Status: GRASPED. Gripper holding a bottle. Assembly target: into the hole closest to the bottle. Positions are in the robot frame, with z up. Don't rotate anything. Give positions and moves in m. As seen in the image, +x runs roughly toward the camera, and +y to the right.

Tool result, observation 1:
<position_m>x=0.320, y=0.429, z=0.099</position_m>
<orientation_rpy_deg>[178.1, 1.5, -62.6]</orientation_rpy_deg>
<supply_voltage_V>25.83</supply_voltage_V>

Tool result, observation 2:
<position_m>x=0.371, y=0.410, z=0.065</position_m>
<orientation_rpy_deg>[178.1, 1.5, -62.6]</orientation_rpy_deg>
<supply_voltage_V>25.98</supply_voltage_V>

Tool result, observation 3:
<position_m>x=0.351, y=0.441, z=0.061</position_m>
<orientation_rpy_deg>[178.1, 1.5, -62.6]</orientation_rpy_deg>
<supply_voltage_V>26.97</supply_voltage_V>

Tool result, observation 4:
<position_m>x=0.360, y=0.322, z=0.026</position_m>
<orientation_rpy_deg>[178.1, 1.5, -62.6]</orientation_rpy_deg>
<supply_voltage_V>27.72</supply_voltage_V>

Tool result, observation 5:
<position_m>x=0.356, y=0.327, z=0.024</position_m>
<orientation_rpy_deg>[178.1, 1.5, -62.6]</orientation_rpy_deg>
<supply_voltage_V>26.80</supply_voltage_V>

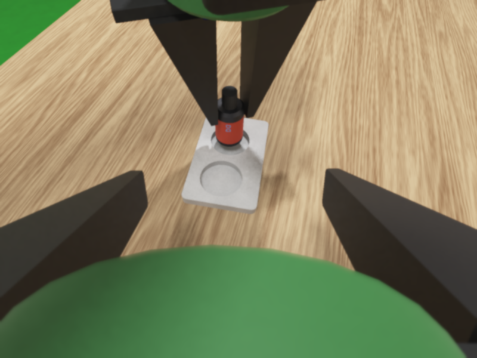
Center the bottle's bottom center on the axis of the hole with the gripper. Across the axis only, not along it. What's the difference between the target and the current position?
x=0.001, y=0.001, z=0.000
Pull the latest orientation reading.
[178.1, 1.5, -62.6]
